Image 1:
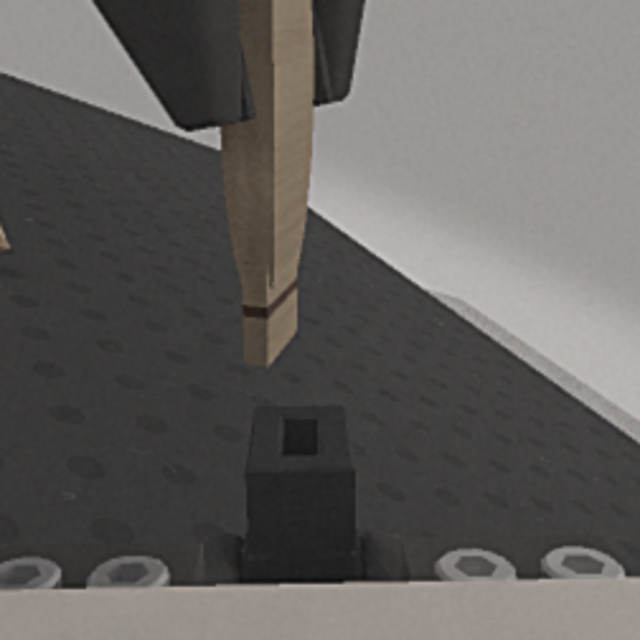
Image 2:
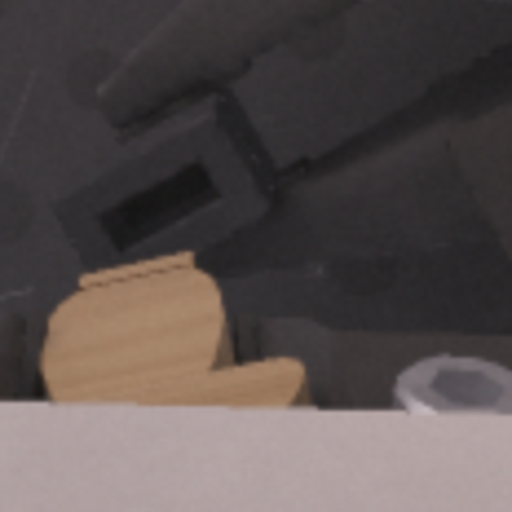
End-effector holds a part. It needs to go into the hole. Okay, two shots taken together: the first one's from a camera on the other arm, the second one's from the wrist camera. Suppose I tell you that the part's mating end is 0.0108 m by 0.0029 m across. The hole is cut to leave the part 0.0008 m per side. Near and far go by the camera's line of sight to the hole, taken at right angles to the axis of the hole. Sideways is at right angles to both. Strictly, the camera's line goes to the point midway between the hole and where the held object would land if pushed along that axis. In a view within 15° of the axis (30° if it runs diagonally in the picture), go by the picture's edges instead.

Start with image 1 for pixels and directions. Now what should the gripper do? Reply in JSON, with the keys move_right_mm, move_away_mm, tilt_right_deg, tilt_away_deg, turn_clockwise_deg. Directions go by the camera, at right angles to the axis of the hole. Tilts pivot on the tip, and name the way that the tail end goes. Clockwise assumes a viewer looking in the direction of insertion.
{"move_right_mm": 3.3, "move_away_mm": -2.9, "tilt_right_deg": -1, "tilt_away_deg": 9, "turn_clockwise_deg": -18}
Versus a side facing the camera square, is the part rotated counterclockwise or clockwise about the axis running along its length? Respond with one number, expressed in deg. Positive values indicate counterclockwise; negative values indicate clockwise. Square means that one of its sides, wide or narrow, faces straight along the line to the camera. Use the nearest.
-20
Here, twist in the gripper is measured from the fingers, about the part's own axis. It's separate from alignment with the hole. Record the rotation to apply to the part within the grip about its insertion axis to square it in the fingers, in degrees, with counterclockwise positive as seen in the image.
-14°
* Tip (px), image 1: (271, 347)
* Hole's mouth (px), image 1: (300, 433)
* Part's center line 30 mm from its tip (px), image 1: (269, 86)
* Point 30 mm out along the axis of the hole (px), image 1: (296, 180)
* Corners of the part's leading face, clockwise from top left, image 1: (274, 330), (295, 333), (268, 367), (245, 363)
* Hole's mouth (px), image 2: (158, 208)
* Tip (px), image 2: (139, 277)
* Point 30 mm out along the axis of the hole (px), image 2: (118, 299)
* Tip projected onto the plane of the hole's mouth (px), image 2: (151, 249)
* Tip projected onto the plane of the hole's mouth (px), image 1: (273, 425)
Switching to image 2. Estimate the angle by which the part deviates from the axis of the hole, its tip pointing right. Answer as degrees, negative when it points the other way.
-4
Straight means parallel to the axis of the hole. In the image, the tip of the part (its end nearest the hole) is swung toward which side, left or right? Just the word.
left
